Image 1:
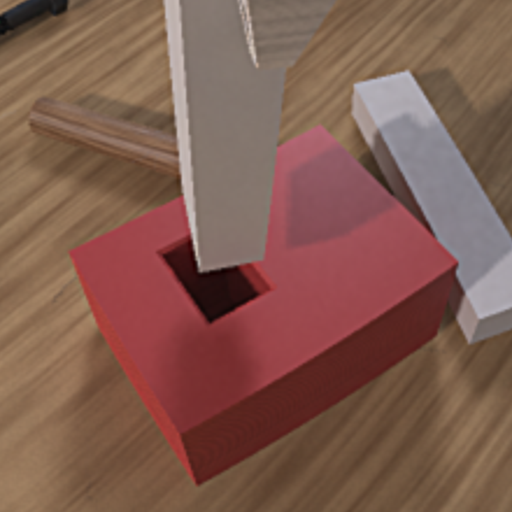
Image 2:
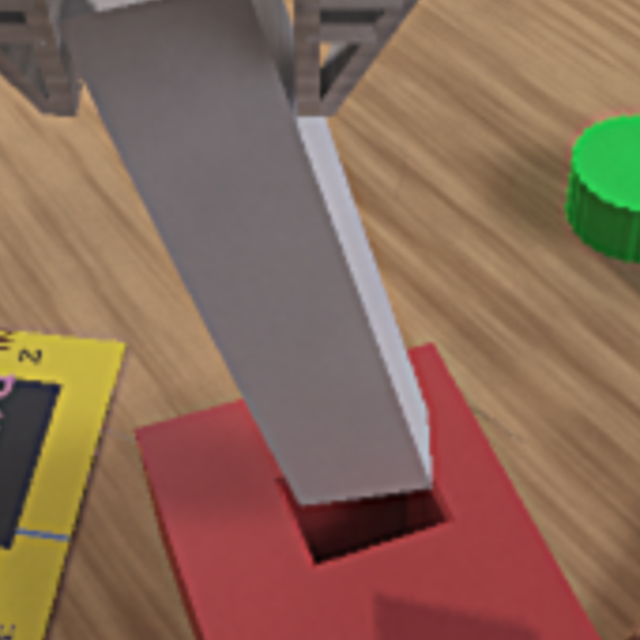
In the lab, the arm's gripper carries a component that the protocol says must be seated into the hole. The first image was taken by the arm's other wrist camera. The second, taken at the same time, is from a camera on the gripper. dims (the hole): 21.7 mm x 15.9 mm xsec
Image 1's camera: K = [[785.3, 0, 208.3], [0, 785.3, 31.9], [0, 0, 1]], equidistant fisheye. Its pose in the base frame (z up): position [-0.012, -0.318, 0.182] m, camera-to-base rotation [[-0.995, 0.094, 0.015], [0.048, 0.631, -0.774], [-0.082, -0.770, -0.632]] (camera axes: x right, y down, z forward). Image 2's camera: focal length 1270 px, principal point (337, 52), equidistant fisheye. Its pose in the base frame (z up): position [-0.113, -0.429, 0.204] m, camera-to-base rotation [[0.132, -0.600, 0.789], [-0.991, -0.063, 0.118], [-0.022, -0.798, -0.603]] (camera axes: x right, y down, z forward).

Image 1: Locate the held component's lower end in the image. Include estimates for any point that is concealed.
(222, 224)
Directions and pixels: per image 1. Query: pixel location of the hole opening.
(215, 269)
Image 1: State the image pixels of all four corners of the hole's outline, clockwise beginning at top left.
(160, 252), (220, 221), (272, 286), (209, 321)
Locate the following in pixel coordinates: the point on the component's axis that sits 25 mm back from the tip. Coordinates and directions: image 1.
(222, 167)
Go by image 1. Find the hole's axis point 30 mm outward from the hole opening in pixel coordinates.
(203, 184)
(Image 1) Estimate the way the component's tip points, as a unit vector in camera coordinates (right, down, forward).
[0.02, 0.62, 0.79]
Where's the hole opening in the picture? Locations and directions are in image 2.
(363, 501)
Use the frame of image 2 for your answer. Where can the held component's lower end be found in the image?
(364, 458)
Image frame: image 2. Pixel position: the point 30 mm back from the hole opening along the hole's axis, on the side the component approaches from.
(362, 383)
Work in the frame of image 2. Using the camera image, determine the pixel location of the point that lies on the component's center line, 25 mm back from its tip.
(320, 356)
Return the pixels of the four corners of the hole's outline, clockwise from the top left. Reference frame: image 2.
(280, 482), (408, 442), (448, 518), (314, 563)
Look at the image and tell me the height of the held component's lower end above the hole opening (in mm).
15.8 mm
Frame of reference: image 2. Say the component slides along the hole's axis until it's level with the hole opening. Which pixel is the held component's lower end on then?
(365, 515)
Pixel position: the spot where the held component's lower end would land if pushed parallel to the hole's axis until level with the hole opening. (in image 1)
(227, 266)
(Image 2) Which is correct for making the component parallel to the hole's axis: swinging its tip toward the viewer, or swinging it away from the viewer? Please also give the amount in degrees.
toward, 1 degree
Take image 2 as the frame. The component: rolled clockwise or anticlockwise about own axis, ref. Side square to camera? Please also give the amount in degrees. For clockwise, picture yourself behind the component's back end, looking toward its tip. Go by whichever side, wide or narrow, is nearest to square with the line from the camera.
clockwise, 18 degrees
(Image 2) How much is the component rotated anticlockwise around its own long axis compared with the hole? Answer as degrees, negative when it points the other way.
-20
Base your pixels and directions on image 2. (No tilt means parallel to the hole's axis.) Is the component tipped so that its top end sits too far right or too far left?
left
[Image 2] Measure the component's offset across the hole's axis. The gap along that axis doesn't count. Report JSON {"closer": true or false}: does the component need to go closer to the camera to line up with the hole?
{"closer": false}
